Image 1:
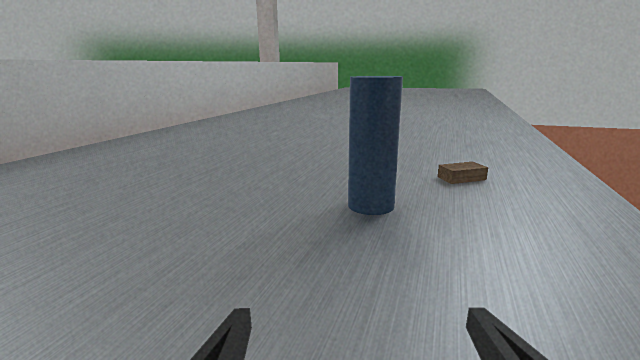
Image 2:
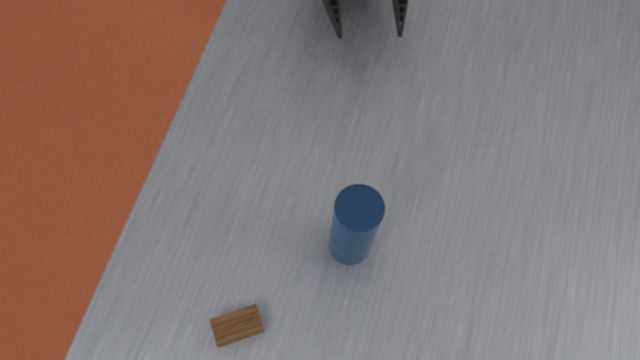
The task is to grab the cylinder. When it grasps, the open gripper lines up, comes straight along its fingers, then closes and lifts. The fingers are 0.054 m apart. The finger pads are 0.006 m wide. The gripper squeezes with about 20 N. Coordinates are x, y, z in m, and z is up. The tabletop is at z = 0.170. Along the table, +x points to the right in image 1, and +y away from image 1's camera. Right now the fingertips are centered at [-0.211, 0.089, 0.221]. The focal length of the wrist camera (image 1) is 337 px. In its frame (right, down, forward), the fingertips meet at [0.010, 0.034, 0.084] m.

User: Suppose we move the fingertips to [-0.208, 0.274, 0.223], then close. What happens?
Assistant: A finger hits the cylinder on the way in.

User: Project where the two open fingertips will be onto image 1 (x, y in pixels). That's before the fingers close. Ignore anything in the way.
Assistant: [301, 145] and [371, 144]

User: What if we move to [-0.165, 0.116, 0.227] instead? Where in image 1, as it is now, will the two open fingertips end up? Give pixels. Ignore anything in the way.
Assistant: [410, 243] and [579, 242]

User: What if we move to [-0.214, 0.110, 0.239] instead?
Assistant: [251, 218] and [436, 217]

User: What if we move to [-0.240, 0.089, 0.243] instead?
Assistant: [118, 244] and [352, 243]
